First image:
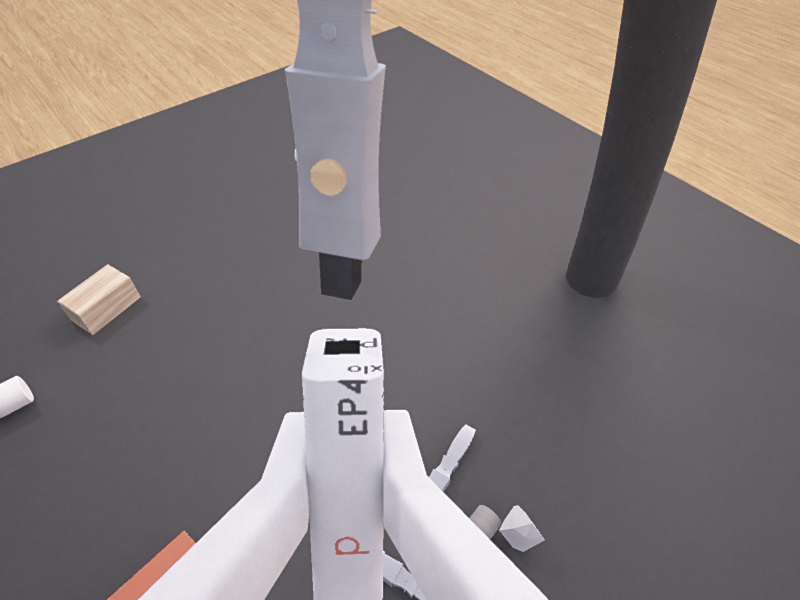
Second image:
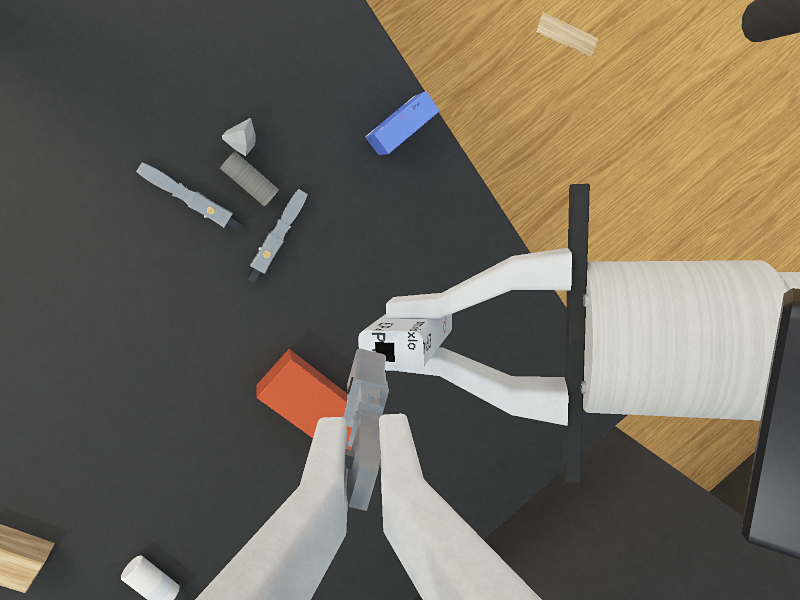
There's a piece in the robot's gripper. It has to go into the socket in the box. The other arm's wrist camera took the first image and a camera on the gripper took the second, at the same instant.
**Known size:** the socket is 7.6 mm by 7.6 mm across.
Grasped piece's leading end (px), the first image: (341, 288)
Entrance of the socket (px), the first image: (342, 347)
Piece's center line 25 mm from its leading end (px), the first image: (339, 178)
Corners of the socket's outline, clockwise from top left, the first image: (325, 340), (360, 339), (360, 354), (323, 355)
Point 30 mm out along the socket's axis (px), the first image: (338, 205)
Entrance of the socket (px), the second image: (385, 351)
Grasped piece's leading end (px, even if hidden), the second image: (367, 360)
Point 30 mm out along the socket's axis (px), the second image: (357, 377)
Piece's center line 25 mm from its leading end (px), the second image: (366, 383)
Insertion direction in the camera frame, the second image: [0.28, -0.20, 0.94]
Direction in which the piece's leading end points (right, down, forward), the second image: [-0.05, -0.18, 0.98]
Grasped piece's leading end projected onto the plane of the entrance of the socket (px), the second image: (377, 351)
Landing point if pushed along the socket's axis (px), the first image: (343, 341)
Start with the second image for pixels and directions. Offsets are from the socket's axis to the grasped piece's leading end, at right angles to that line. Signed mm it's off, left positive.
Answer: 3.0 mm
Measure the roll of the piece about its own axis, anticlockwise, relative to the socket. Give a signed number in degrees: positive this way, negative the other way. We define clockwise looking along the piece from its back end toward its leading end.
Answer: -17
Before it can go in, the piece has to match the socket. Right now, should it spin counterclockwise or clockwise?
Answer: counterclockwise
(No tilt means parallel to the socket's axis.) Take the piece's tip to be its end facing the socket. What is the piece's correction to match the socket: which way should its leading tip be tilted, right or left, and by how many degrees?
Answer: Right, 19 degrees
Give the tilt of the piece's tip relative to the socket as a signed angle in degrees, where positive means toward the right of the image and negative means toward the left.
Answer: -19°
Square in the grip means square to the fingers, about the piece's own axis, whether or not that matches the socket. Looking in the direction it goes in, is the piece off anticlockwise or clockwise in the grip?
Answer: clockwise
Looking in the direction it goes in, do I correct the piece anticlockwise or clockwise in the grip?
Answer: anticlockwise
